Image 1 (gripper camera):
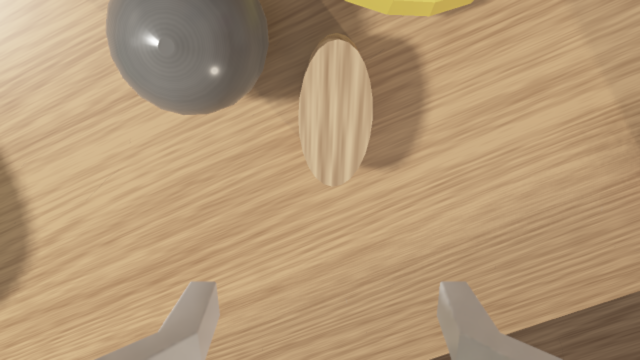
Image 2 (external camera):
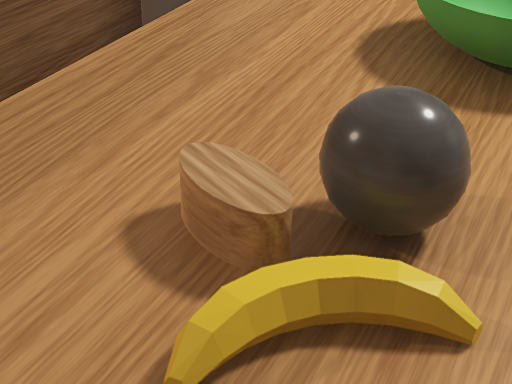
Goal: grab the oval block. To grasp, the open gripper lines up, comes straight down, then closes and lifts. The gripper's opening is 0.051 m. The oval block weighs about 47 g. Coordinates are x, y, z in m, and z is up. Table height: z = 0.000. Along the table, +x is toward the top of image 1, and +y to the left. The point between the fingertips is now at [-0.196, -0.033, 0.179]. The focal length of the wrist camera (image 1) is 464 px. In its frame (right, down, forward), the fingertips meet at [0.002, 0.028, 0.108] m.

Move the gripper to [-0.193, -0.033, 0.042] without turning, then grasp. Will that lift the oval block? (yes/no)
no
